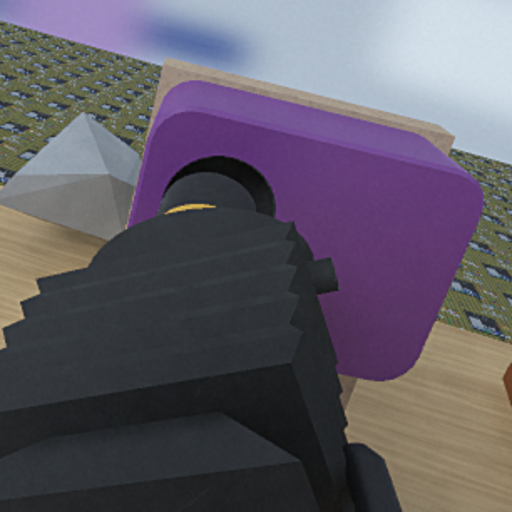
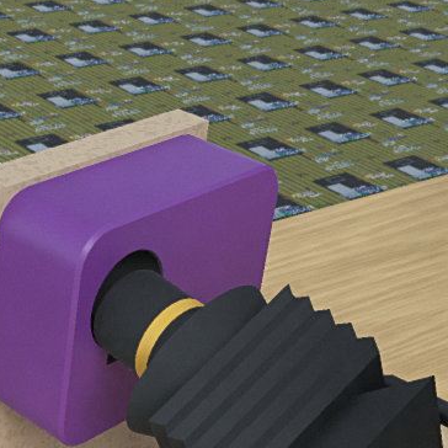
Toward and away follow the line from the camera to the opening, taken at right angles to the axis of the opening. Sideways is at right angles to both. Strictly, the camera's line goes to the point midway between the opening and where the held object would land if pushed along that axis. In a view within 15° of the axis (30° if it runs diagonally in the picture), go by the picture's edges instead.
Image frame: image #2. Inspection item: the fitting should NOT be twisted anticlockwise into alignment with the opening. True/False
True
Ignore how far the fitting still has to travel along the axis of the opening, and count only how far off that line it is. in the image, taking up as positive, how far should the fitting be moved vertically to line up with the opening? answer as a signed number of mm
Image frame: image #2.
+2.0 mm
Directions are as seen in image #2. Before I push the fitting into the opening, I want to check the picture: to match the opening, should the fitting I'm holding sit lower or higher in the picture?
higher
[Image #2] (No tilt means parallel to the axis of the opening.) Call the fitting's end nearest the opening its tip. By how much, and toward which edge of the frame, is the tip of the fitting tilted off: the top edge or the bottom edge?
7° toward the top edge
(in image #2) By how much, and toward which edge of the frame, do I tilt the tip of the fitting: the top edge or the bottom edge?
7° toward the bottom edge
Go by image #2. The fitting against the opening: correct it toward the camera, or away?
away
